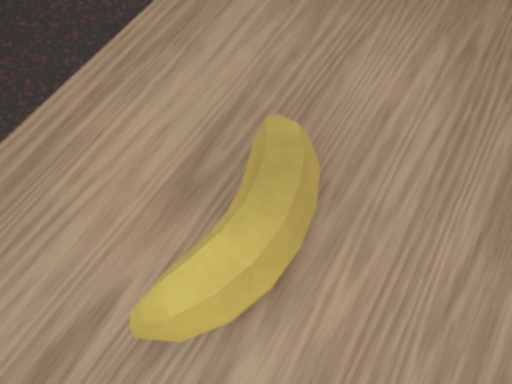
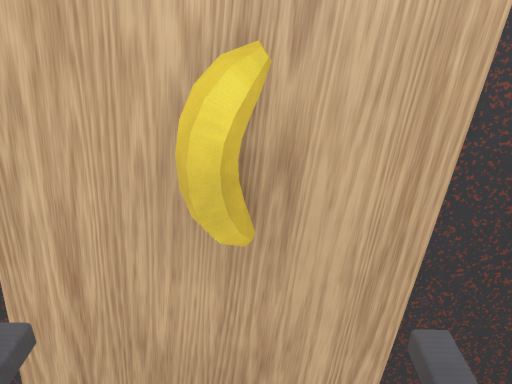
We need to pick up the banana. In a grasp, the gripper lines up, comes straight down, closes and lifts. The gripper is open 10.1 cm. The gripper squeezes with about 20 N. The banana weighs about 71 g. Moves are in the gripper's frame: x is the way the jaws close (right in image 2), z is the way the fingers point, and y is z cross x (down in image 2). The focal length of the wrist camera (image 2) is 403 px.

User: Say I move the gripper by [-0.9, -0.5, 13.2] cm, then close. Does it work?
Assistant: Yes.

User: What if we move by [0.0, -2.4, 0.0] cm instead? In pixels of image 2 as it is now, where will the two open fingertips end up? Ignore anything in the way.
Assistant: [11, 258] and [425, 265]
